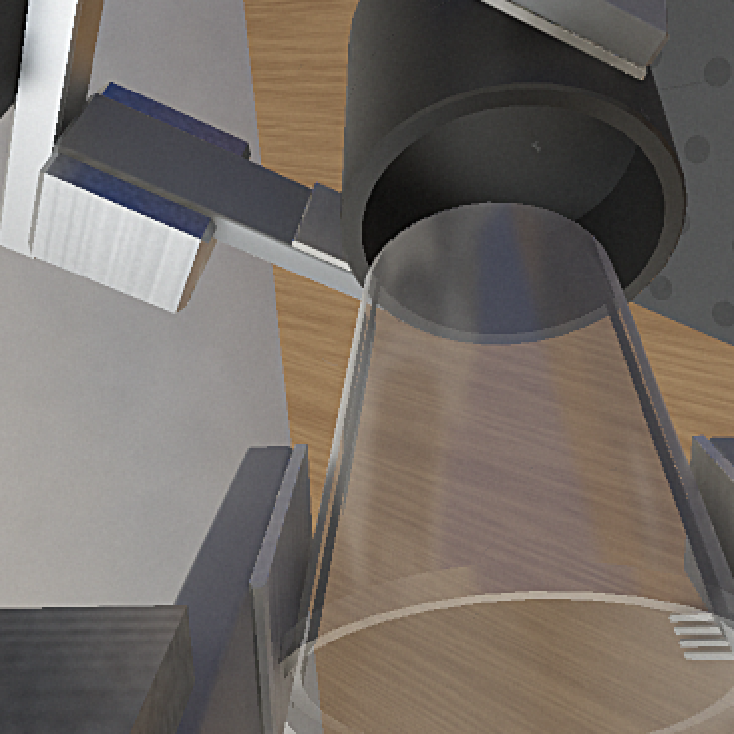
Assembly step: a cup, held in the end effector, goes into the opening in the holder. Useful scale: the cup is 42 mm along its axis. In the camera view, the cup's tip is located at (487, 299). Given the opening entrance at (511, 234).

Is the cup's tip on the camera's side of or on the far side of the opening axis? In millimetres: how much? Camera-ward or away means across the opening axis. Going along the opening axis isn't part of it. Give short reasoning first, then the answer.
Tip at (487, 299), opening at (511, 234)
Gap along the axis ≈ 12.7 mm
Pushed straight in, it lands at (480, 216)
Its miss has a component of 21.4 px towards the camera
Scale that way ≈ 6.73 px/mm
Offset = 21.4 / 6.73 = 3.2 mm
Answer: camera's side, 3.2 mm
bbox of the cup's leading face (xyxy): [363, 202, 614, 378]
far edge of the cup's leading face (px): (497, 377)
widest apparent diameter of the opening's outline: 305 px
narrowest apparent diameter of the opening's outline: 225 px
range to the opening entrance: 10.9 cm
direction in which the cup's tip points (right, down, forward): [0.00, -0.78, 0.63]
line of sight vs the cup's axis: 46°
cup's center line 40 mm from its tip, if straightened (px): (522, 682)
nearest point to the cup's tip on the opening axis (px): (521, 317)
